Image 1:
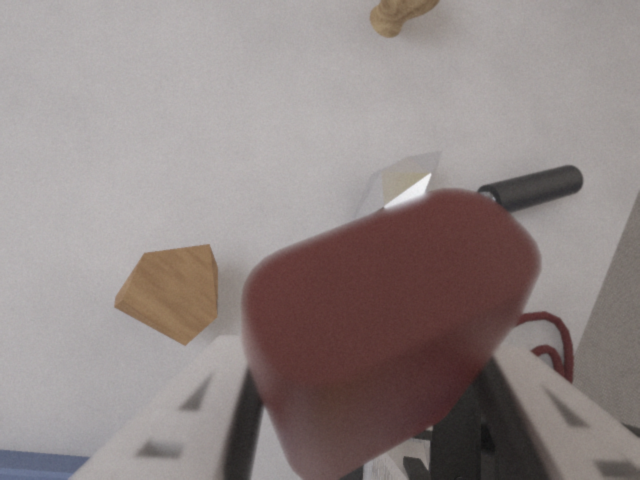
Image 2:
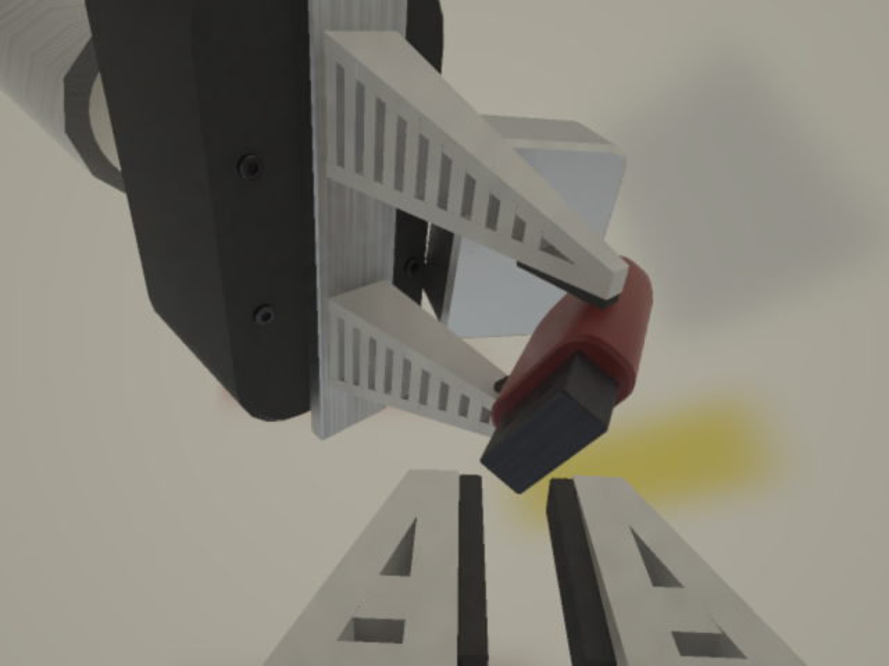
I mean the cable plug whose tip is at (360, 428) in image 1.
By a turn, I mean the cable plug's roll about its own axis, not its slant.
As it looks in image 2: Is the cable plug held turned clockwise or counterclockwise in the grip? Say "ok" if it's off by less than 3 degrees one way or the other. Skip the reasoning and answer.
clockwise
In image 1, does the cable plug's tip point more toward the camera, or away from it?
away
